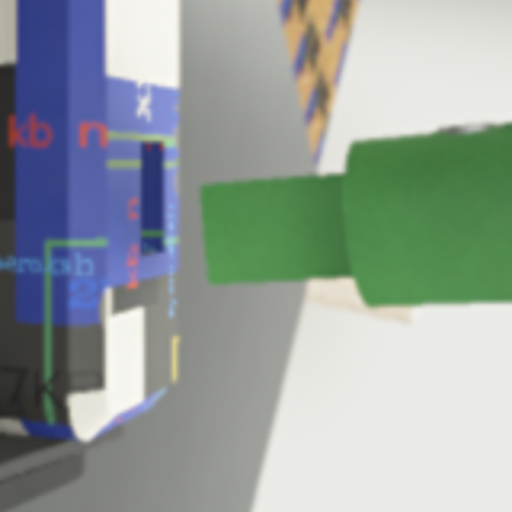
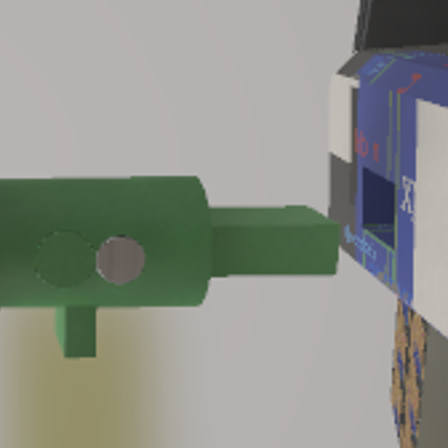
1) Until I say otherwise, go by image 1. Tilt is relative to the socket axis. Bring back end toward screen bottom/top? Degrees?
Toward screen bottom, 5°

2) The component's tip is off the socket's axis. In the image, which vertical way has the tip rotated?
Down

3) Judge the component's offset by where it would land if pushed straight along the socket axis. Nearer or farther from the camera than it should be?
farther

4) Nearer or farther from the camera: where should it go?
nearer

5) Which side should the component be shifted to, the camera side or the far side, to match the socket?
The camera side, 4 mm.

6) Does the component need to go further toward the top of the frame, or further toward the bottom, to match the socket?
Further toward the top

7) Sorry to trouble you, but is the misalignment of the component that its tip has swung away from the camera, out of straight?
Yes

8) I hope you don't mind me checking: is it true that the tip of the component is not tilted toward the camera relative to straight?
Yes

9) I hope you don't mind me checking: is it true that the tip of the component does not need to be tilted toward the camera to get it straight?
No
